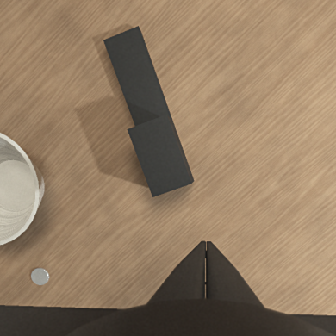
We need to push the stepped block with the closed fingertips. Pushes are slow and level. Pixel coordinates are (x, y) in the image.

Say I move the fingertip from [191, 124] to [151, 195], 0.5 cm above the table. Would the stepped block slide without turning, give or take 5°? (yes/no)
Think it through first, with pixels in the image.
In the image, it goes mostly down.
The center of mass is at [157, 138].
The push's line passes right of the center of mass.
Pushing down, right of the center of mass, turns it clockwise.
Answer: no
